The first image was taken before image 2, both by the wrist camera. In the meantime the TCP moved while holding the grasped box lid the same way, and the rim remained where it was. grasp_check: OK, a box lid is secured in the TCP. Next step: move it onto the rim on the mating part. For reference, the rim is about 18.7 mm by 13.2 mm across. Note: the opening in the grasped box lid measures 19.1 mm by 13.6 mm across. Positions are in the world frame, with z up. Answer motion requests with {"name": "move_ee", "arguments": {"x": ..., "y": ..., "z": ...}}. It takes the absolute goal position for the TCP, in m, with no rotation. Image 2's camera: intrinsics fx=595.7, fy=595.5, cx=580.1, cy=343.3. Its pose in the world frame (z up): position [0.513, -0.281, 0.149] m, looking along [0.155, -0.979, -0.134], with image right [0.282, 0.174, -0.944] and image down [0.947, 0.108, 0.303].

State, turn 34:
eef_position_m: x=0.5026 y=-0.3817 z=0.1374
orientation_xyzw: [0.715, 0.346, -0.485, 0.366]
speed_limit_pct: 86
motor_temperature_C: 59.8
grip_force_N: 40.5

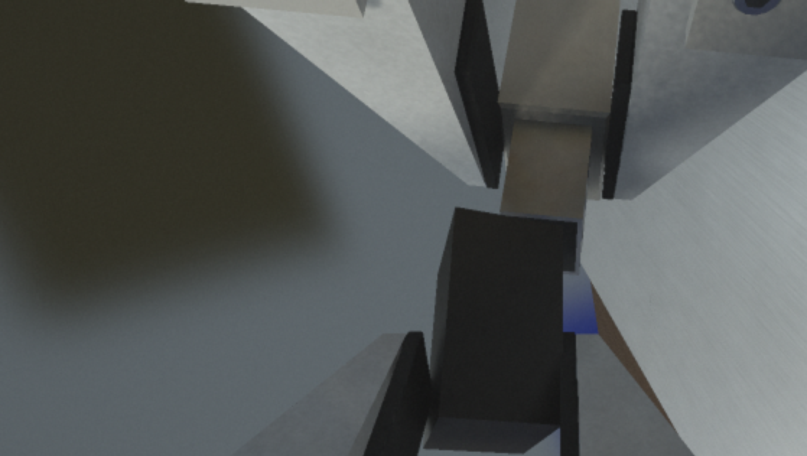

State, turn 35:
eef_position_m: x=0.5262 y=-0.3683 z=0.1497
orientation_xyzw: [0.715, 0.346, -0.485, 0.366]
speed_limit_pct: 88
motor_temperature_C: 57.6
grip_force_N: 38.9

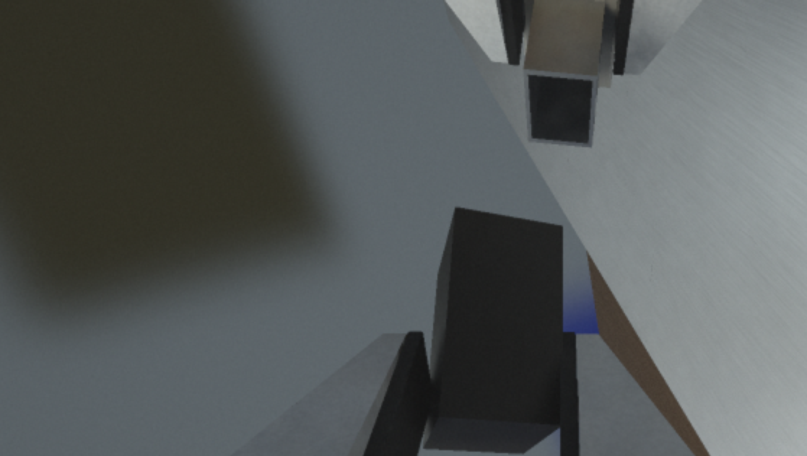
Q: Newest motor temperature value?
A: 57.6 C
